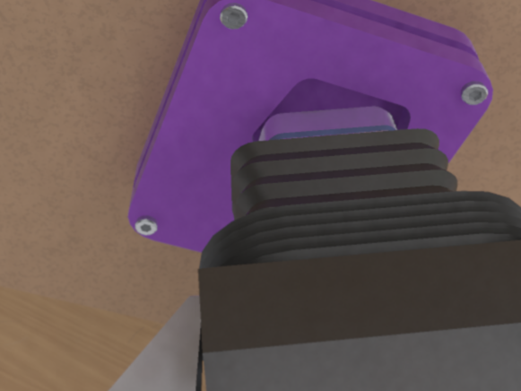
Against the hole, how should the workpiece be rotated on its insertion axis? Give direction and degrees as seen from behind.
Clockwise 21°

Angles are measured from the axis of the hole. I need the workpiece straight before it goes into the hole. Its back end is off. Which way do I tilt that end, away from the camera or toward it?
Toward the camera.

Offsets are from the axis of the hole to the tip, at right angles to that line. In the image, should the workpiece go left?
No

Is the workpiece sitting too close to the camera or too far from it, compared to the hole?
Too close

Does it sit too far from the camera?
No.

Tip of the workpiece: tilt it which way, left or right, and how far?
5° to the right
